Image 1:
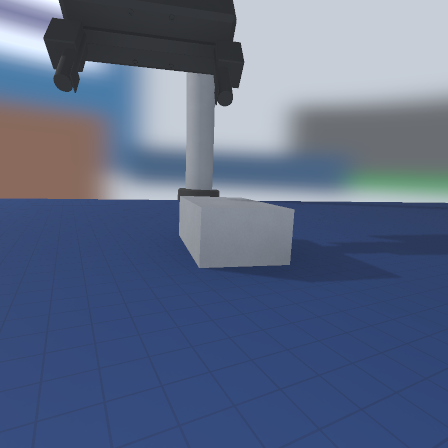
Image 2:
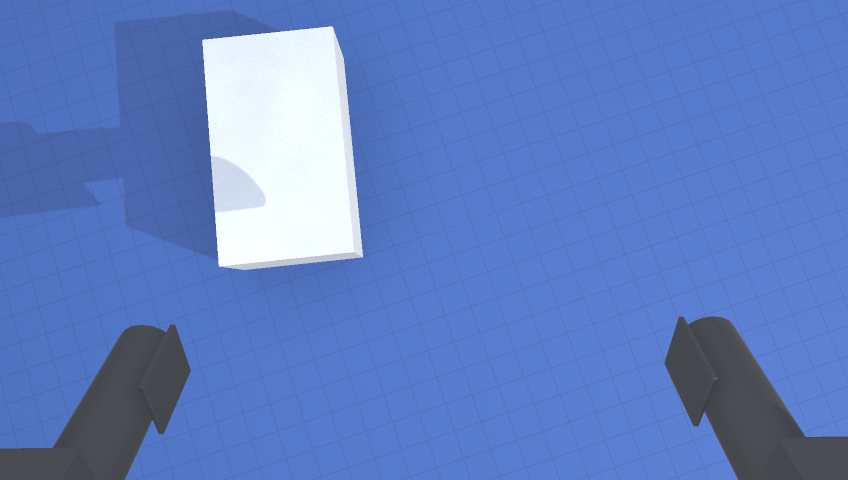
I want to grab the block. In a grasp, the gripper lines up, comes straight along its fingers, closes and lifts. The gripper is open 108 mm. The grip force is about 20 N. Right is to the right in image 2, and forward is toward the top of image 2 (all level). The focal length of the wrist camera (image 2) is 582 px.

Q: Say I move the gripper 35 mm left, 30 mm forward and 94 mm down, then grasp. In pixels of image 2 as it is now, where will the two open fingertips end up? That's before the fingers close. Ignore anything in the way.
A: (197, 247) and (476, 242)

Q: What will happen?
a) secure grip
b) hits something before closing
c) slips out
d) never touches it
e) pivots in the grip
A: a
